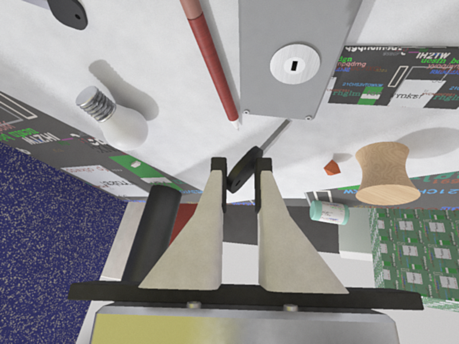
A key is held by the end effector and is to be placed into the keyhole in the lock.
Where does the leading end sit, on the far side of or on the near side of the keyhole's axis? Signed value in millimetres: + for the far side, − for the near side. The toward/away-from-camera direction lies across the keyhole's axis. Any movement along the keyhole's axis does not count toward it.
1
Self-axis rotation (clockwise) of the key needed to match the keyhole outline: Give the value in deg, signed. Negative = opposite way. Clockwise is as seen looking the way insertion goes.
-2
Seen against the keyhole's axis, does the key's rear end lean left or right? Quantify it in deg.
Left, 31°
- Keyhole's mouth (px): (294, 65)
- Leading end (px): (290, 120)
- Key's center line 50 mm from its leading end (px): (231, 184)
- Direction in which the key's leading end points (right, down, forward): [0.66, -0.69, 0.30]
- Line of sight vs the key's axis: 55°
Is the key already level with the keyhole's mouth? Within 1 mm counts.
No
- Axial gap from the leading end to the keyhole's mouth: 43 mm
